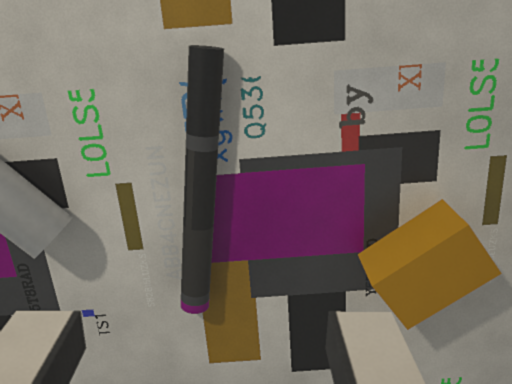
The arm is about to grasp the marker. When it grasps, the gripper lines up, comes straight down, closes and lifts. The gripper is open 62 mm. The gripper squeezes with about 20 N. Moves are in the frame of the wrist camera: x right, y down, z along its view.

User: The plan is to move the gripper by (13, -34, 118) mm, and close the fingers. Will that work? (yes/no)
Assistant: no

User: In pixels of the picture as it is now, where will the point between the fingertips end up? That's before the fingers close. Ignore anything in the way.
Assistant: (256, 193)

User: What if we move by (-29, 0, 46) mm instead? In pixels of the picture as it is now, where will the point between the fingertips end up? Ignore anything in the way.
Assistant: (138, 291)
